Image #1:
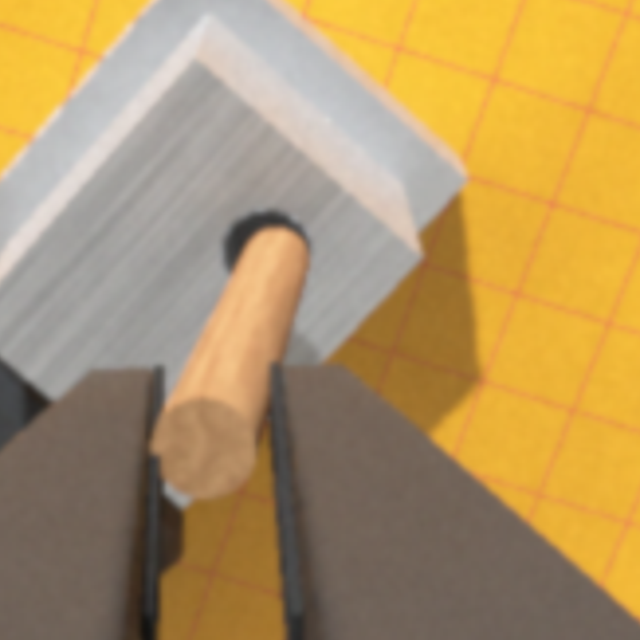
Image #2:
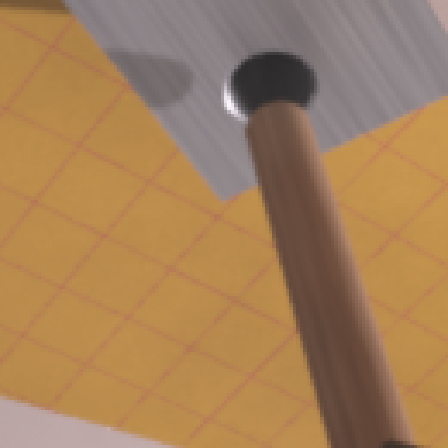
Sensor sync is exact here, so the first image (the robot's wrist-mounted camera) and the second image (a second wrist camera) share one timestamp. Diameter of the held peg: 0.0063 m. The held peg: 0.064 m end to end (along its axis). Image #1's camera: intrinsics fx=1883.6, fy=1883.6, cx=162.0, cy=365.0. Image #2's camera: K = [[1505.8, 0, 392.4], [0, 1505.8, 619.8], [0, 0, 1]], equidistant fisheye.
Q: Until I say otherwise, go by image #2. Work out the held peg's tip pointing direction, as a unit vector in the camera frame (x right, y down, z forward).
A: [-0.22, -0.78, 0.59]

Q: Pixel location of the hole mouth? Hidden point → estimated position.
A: (271, 89)

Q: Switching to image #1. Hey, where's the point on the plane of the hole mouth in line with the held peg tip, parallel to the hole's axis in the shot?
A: (276, 248)

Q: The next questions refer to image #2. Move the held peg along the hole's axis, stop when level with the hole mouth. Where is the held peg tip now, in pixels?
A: (274, 98)

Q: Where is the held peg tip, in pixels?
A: (277, 129)

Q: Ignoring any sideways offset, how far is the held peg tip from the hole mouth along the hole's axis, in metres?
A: 0.0053 m

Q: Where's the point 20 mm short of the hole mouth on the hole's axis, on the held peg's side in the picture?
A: (285, 217)

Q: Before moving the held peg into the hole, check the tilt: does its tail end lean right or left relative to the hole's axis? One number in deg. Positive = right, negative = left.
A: +6

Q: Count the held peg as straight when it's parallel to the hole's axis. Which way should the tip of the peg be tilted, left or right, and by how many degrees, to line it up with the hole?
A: Right, 6 degrees

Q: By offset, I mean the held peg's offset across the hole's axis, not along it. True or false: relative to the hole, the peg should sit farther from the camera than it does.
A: False

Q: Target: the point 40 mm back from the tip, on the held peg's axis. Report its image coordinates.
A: (364, 419)

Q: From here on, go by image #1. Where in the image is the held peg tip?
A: (276, 262)

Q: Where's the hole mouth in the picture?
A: (267, 254)

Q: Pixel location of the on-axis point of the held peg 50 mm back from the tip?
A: (226, 391)

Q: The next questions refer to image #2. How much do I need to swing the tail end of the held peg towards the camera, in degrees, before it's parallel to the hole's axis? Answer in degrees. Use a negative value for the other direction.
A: -1

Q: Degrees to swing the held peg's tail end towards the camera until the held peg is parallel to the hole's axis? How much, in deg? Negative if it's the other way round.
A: -1

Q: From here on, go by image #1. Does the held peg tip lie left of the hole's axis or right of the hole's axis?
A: right

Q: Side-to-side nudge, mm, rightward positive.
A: -0.9 mm
